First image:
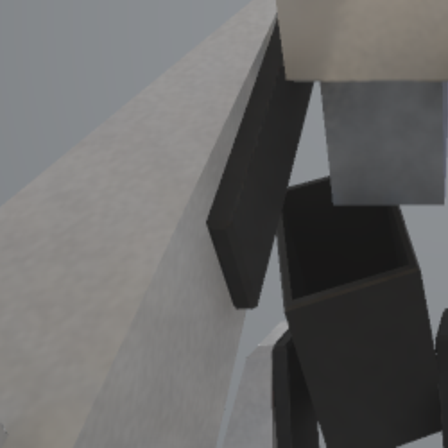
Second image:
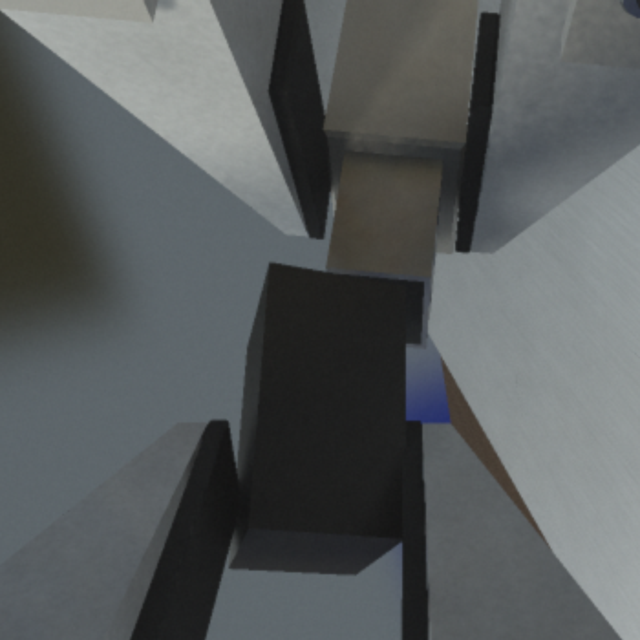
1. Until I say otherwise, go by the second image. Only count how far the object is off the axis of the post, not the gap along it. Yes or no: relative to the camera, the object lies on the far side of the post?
No

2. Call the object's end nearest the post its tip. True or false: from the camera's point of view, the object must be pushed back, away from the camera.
True

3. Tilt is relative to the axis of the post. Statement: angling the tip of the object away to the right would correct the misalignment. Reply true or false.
true

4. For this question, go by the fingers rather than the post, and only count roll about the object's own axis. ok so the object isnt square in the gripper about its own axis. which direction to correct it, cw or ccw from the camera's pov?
ccw

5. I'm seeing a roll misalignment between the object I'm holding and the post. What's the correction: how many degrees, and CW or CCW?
17° CCW

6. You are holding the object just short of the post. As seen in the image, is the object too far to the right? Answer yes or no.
No
